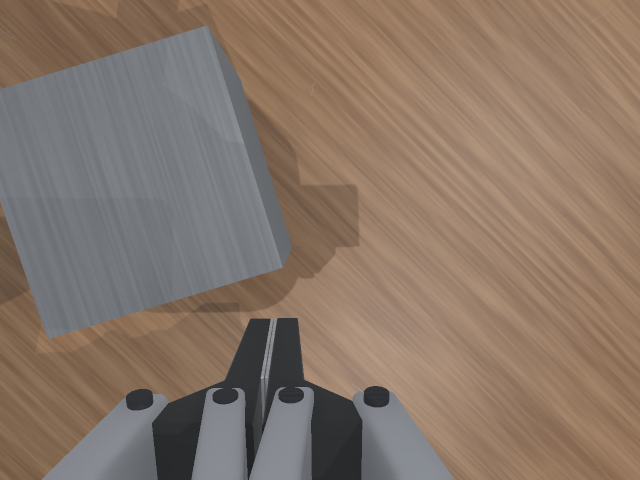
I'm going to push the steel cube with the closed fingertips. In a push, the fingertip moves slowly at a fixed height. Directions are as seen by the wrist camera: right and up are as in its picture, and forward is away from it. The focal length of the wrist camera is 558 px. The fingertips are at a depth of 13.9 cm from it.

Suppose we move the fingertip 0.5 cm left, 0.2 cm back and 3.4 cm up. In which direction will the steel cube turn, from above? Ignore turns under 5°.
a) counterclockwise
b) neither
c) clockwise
a

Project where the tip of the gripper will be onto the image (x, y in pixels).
[254, 211]

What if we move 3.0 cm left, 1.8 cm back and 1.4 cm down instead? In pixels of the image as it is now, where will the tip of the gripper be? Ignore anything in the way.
[131, 427]

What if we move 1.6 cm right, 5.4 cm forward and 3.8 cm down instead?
[332, 426]
